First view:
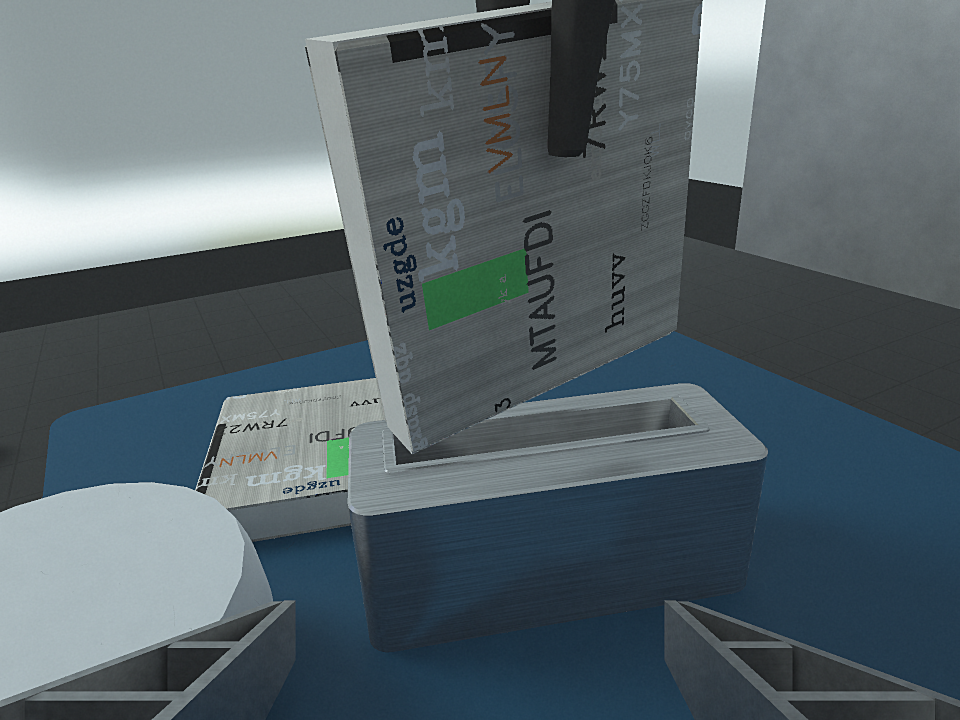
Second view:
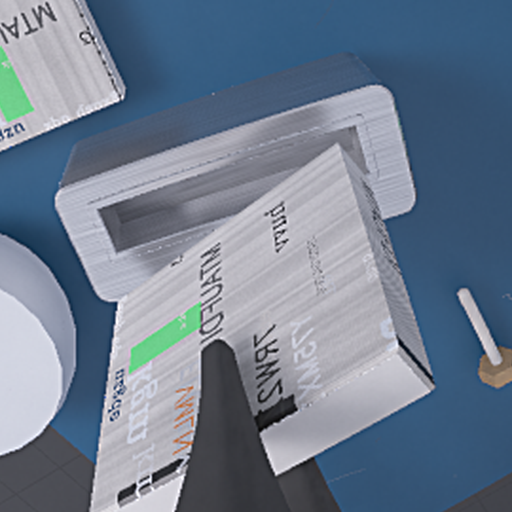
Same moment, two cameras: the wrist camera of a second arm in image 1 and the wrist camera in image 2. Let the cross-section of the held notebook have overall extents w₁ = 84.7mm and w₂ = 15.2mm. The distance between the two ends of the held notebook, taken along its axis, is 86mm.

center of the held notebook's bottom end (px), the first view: (541, 376)
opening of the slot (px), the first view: (543, 428)
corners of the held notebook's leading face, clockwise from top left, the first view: (389, 426), (639, 316), (672, 332), (414, 453)
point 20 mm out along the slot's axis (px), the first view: (543, 366)
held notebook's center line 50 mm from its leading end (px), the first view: (531, 191)
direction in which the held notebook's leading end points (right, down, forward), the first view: [0.09, 0.84, 0.53]
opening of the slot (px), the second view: (233, 190)
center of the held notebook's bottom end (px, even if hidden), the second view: (237, 240)
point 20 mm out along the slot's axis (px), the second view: (237, 216)
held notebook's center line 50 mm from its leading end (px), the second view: (244, 352)
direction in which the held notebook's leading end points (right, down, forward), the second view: [0.08, -0.66, 0.75]
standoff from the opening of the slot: 21 mm
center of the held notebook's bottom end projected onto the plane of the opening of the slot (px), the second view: (233, 212)
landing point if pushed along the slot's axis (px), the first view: (541, 442)
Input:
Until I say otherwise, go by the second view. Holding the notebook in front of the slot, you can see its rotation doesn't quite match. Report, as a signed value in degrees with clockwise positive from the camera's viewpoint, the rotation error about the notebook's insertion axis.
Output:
-22 degrees
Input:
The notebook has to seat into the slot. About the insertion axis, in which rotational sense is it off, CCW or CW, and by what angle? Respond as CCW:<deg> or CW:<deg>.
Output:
CCW:22
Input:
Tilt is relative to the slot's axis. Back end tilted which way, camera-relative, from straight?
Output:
Away from the camera.
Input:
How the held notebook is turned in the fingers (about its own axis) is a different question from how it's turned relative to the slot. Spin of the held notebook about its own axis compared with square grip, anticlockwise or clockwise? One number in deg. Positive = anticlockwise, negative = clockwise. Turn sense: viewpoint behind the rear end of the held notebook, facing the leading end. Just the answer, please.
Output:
0
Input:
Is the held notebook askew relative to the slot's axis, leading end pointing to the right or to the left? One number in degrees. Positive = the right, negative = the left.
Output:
3
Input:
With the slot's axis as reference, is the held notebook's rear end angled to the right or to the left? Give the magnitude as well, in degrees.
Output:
left, 3 degrees
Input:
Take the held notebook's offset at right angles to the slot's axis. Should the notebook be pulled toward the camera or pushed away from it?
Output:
pulled
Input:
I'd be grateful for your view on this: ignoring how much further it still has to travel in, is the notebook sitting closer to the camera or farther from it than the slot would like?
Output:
farther
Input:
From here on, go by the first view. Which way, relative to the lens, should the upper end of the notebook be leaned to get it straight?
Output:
Away from the lens
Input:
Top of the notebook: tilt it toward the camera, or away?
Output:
Away
